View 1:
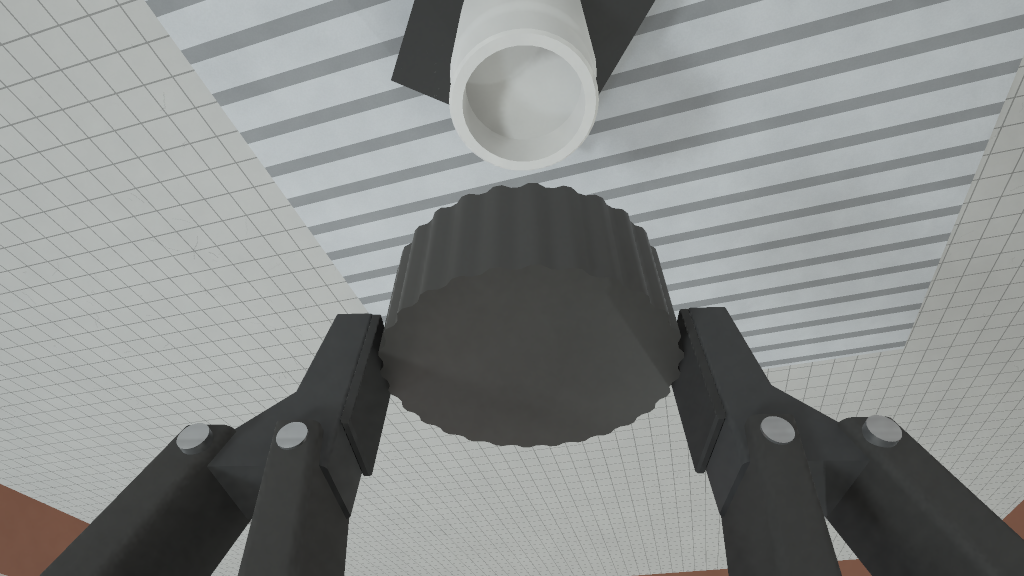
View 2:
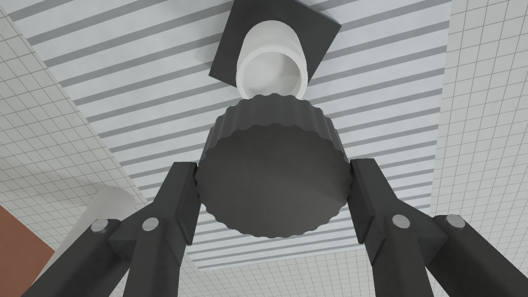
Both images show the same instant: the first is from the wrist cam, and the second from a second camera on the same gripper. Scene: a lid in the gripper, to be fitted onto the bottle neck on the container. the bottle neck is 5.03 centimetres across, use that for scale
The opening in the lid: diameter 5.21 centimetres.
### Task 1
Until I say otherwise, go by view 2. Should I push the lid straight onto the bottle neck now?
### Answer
Yes. It's lined up and straight, so slide it straight on.
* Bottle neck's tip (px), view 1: (523, 108)
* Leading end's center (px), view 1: (528, 292)
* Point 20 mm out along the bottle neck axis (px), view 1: (524, 139)
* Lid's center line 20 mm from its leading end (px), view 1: (530, 365)
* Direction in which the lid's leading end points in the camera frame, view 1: [0.00, -0.71, 0.70]
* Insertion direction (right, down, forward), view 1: [0.00, -0.72, 0.70]
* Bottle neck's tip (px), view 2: (271, 81)
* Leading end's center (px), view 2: (272, 154)
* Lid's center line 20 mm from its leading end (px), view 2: (273, 186)
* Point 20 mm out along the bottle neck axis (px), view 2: (271, 93)
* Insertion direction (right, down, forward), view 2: [0.02, -0.58, 0.81]
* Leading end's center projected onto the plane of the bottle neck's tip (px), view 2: (271, 81)
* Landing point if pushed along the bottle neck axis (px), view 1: (523, 109)

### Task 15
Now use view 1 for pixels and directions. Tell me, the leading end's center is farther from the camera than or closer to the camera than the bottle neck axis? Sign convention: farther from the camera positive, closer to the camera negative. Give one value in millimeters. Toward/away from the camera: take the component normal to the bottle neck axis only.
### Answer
1

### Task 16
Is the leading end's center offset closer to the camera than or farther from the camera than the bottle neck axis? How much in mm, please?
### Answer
Farther, 1 mm
